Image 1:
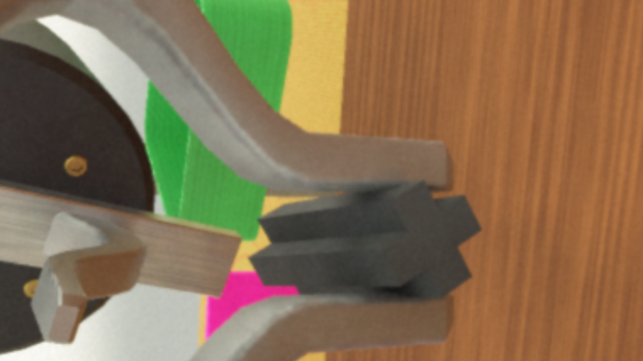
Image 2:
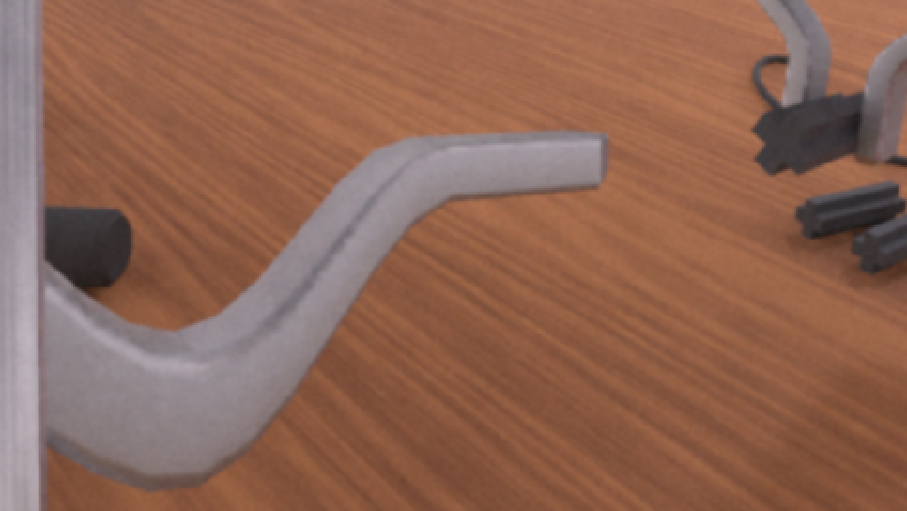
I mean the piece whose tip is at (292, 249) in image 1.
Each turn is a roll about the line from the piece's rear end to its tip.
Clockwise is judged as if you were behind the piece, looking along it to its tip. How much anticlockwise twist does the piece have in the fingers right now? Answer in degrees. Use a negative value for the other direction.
29
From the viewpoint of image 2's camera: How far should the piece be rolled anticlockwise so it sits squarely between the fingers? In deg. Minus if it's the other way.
29
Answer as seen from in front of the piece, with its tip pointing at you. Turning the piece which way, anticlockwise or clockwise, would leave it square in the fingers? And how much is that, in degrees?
29° anticlockwise
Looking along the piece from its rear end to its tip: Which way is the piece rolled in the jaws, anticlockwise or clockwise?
Anticlockwise
